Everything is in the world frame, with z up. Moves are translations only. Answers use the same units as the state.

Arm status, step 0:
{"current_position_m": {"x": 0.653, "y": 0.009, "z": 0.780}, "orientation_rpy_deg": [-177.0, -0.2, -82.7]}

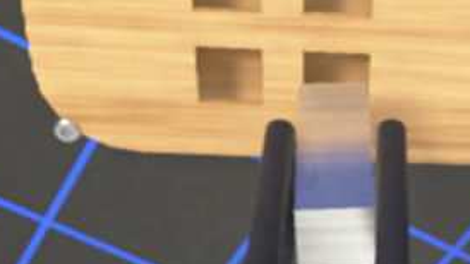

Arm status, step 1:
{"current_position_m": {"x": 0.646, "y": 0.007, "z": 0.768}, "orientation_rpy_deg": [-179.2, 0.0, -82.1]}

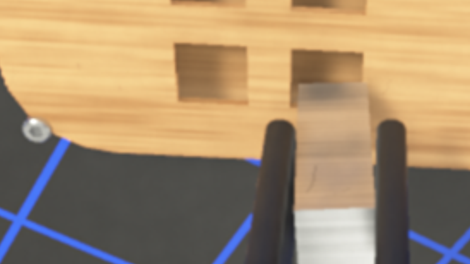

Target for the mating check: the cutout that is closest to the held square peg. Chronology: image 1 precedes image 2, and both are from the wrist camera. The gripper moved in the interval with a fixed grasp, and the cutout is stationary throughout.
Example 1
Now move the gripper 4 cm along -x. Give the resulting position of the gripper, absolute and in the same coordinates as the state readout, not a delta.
{"x": 0.606, "y": 0.007, "z": 0.768}
